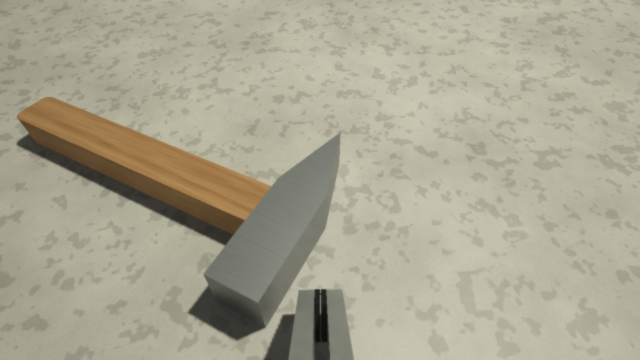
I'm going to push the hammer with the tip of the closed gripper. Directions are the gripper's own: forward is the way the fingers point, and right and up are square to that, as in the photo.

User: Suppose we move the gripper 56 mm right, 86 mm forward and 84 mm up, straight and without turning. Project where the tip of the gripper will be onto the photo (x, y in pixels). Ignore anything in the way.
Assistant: (408, 119)

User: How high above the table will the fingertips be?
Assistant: 11 mm

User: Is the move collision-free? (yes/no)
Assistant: yes

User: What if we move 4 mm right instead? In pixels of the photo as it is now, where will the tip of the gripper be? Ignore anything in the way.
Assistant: (329, 307)
